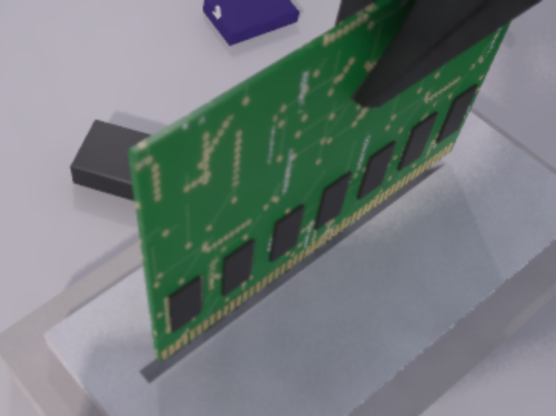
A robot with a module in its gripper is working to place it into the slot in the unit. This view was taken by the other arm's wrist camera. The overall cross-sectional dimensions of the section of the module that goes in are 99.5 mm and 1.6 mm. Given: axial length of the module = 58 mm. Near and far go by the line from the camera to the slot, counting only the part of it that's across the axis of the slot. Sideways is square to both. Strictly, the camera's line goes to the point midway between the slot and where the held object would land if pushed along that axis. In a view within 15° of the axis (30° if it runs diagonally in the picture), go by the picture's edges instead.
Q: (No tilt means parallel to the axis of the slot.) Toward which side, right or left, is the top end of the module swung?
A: left

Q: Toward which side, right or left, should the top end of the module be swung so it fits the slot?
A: right

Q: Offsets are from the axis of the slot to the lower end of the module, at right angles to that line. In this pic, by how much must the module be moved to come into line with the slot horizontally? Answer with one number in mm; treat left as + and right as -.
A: +1.2 mm

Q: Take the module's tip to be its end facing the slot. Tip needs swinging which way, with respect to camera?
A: Away from the camera.

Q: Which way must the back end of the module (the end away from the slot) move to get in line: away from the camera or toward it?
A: Toward it

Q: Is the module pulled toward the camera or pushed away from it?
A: pushed

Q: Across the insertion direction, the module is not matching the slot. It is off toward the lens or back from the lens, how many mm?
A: Back from the lens, 2.6 mm.
